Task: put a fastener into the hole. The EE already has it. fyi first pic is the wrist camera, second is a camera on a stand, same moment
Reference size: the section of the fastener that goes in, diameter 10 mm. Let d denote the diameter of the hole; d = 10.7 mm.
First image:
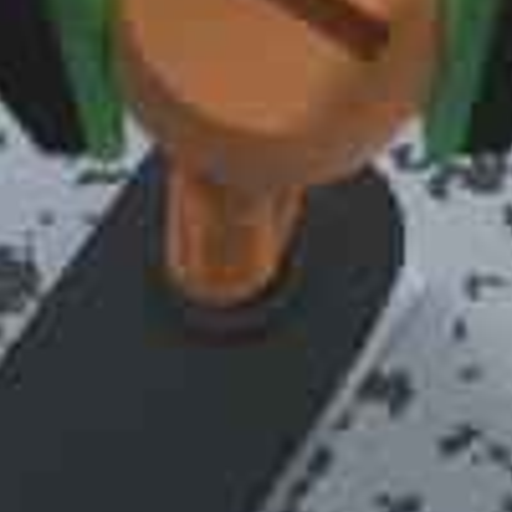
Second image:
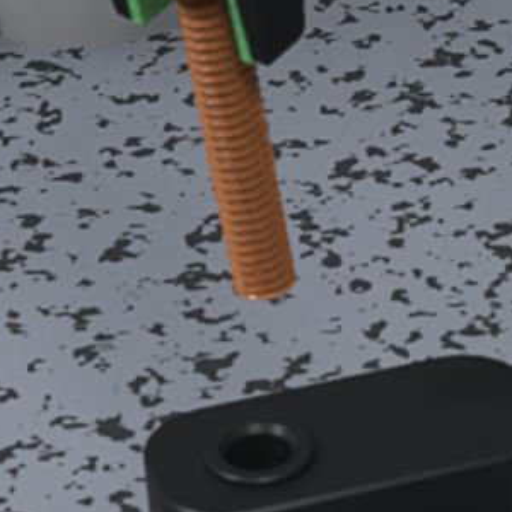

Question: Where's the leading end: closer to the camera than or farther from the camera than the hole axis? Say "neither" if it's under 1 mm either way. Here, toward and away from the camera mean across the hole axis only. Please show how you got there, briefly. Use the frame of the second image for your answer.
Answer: Leading end at (265, 284), hole at (258, 446)
Gap along the axis ≈ 28.1 mm
Pushed straight in, it lands at (276, 433)
Its miss has a component of 12.1 px farther from the camera
Scale that way ≈ 3.67 px/mm
Offset = 12.1 / 3.67 = 3.3 mm
Answer: Farther

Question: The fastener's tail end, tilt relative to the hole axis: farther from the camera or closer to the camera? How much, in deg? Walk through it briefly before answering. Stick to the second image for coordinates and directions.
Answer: Leading end at (265, 284)
30 mm back along its center line: (232, 114)
If it were straight, that would be at (253, 113)
The difference has a component of 0.8 px farther from the camera
At about 3.28 px/mm, that's 0.8 / 3.28 = 0.2 mm
Its tail end leans asin(0.2 / 30) = 0° that way
Answer: 0 degrees

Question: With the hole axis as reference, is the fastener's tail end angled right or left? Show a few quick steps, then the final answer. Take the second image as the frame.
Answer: Leading end at (265, 284)
30 mm back along its center line: (232, 114)
If it were straight, that would be at (253, 113)
The difference has a component of 21.1 px left
At about 6.78 px/mm, that's 21.1 / 6.78 = 3.1 mm
Its tail end leans asin(3.1 / 30) = 6° that way, so its leading end points right
Answer: Left

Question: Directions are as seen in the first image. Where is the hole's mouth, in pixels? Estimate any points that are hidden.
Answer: (230, 254)

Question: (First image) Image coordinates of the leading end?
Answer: (221, 251)

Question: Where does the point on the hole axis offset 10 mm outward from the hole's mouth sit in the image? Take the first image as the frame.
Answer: (227, 237)

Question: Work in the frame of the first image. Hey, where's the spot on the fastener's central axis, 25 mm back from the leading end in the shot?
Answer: (238, 174)

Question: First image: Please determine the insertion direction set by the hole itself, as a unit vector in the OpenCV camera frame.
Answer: [0.00, 0.29, 0.96]

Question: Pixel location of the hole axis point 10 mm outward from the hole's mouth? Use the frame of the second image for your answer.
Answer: (254, 394)

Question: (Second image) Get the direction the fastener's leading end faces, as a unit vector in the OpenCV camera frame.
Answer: [0.18, 0.82, 0.54]

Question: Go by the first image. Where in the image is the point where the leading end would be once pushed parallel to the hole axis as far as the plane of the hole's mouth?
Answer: (229, 295)

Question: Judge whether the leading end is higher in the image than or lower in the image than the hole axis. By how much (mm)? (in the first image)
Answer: 4.4 mm lower

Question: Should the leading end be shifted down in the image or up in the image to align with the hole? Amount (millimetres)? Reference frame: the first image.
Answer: 4.4 mm up

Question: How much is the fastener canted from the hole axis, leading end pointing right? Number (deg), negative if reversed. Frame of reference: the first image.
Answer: -5
